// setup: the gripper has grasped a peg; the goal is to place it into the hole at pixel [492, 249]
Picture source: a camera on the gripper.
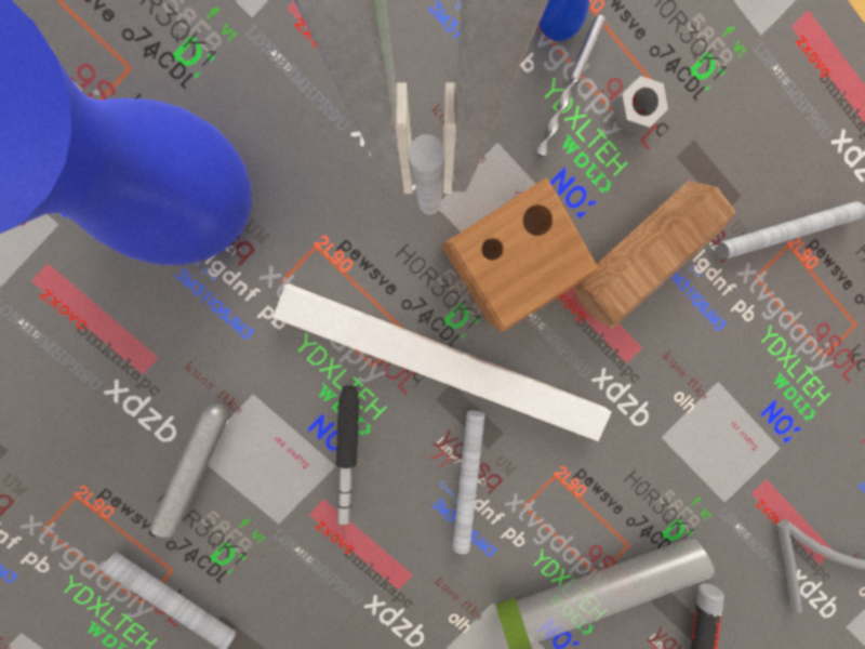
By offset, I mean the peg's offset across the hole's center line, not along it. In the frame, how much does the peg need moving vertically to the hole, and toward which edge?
18 mm, toward the bottom edge
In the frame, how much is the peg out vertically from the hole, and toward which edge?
18 mm, toward the top edge
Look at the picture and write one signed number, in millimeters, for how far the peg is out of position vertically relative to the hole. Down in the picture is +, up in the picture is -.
-18 mm
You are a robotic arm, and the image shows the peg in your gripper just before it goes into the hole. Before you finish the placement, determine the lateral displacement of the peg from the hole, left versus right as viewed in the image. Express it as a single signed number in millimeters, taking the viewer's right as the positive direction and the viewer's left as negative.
-26 mm
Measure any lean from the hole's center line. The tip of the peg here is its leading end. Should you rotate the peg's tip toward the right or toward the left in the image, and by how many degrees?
Toward the left, 4°
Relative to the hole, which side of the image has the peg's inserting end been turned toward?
Right
